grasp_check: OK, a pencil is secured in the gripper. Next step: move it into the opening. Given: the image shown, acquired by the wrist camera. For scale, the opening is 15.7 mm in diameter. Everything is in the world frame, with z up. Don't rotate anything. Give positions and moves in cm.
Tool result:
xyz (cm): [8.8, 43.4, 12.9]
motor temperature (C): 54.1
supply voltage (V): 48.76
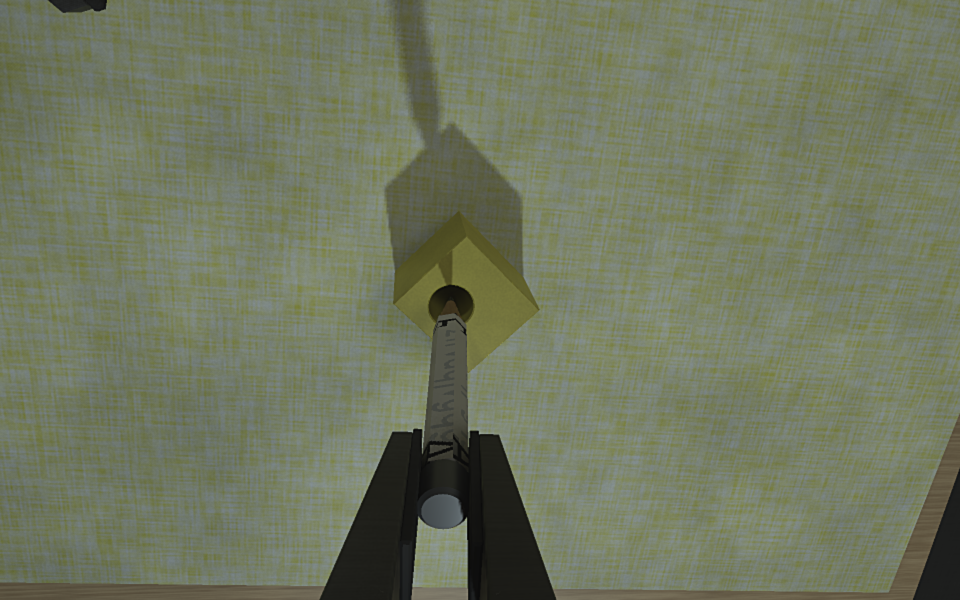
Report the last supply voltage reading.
48.76 V
